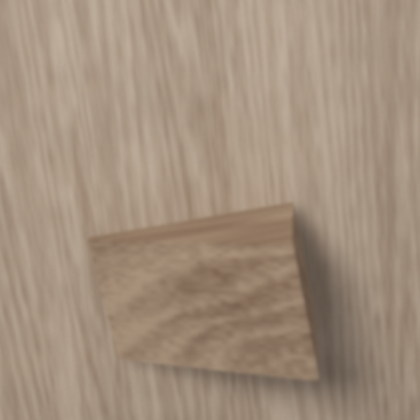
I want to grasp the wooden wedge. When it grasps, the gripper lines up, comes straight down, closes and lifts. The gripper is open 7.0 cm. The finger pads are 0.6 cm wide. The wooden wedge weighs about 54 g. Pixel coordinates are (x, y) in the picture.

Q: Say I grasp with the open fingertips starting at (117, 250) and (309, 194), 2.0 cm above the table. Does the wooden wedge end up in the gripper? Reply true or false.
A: false
